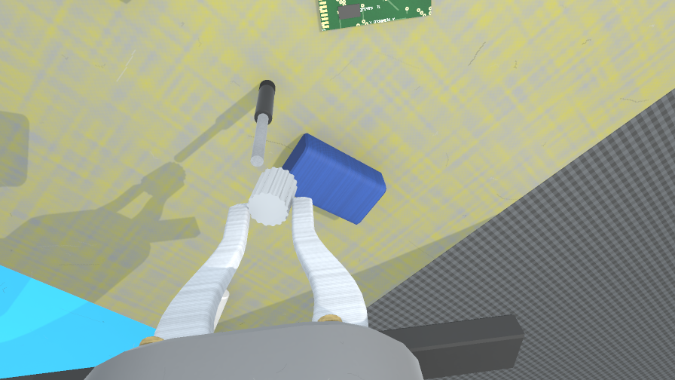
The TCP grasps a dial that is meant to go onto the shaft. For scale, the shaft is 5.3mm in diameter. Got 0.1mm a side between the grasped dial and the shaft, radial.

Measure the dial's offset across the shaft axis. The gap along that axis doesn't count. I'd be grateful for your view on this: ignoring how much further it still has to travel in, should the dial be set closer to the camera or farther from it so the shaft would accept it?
farther

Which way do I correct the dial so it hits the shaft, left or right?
left

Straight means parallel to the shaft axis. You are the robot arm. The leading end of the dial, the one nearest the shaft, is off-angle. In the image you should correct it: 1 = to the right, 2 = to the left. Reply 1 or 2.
2

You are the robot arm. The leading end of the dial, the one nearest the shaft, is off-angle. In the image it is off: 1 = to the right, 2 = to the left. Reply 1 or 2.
1
